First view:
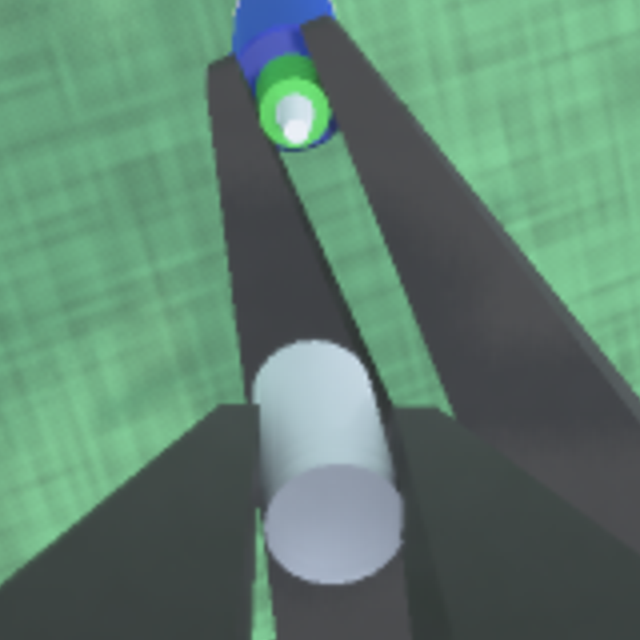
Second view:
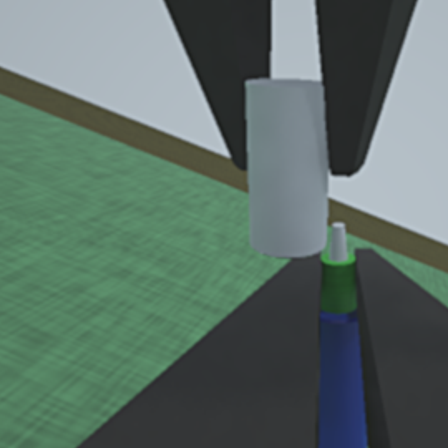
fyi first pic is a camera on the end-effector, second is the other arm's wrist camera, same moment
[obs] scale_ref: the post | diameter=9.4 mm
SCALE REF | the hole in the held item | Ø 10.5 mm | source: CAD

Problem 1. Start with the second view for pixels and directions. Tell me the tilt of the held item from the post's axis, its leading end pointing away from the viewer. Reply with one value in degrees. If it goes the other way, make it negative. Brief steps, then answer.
If it were straight, the held item would be seen about 69° from end-on
It's seen about 67° from end-on
Its back end leans 69 - 67 = 2° toward the viewer, so its leading end points away from the viewer
=> 2
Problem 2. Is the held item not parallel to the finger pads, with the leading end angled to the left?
Yes
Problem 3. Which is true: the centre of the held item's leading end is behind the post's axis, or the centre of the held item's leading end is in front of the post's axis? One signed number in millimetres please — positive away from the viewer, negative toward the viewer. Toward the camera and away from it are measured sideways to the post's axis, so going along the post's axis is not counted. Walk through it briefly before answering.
The second view: leading end at (288, 243), post at (338, 224)
The first view: leading end at (311, 393), post at (296, 131)
Let g be the gap along the axis, d the offset away from the second view's camera, and s the offset to the right in the second view
s ≈ -10.5 mm
In the second view it looks -3.5 mm out along the axis: 0.95 g + 0.32 d + 0.01 s = -3.5
In the first view it looks 31.0 mm out along the axis: 0.25 g - 0.93 d - 0.28 s = 31.0
Solving: g = 6.0 mm, d = -28.5 mm
=> -28.5
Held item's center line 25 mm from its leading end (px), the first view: (332, 505)
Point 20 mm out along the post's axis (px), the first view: (302, 180)
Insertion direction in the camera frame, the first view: [-0.01, -0.39, 0.92]
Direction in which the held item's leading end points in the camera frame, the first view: [-0.05, -0.41, 0.91]
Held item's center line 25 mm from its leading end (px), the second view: (288, 105)
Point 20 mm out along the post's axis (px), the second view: (338, 141)
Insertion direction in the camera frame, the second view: [0.00, 0.94, 0.34]
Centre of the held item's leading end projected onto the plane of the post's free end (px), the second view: (289, 273)
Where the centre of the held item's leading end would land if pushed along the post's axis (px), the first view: (309, 371)
